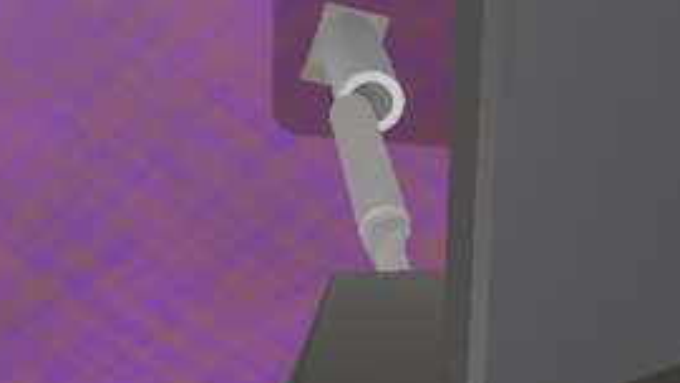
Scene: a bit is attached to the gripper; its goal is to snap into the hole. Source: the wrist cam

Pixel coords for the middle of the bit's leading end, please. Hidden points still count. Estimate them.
[350, 111]
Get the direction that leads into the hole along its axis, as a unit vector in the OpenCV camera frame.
[-0.01, -0.30, 0.95]
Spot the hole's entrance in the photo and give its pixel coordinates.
[370, 102]
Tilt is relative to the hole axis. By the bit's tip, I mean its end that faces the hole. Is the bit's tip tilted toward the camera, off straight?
Yes.
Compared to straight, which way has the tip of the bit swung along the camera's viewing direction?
Toward the camera
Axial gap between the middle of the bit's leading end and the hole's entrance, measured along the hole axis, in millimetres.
2 mm
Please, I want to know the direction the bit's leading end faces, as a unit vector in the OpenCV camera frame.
[-0.02, -0.33, 0.94]
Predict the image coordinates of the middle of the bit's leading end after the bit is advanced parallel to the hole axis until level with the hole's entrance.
[349, 106]
